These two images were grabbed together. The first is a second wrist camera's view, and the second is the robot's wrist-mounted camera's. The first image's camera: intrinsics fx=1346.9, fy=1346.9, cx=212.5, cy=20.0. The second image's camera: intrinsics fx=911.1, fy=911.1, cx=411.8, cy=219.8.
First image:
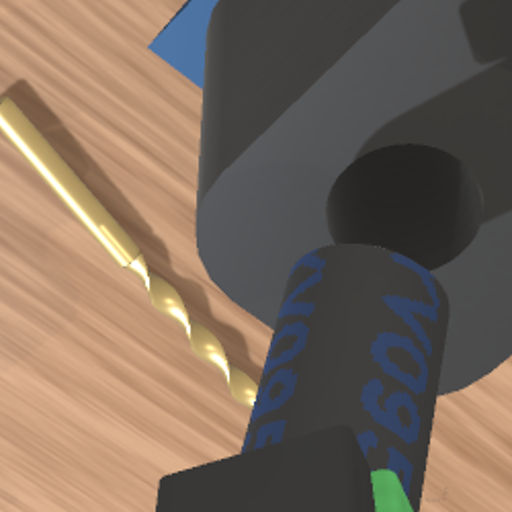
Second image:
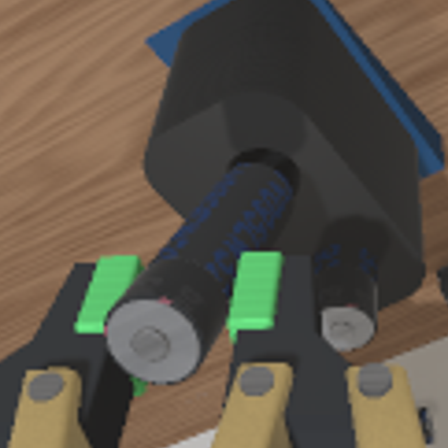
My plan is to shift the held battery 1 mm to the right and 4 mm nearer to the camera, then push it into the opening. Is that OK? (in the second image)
No. That move goes the wrong way. Tilt the held battery's back end 13 deg to the right and 15 deg further from the camera, pivoting on its leading end. Shift the held battery 1 mm to the right and 4 mm further from the camera. Then push it straight in.
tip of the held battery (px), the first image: x=368, y=295
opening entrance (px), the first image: x=404, y=211
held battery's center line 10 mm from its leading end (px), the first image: x=348, y=390
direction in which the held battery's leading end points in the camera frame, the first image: [0.25, -0.63, 0.73]
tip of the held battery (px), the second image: x=256, y=198
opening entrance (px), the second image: x=263, y=178
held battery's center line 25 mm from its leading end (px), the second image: x=212, y=259
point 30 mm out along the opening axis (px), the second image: x=248, y=289
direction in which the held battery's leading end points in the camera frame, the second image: [0.13, -0.41, 0.90]
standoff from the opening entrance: 11 mm
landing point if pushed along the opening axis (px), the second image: x=262, y=160
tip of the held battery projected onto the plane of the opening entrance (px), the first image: x=358, y=221
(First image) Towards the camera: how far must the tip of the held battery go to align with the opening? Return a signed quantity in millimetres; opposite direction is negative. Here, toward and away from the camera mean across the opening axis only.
0
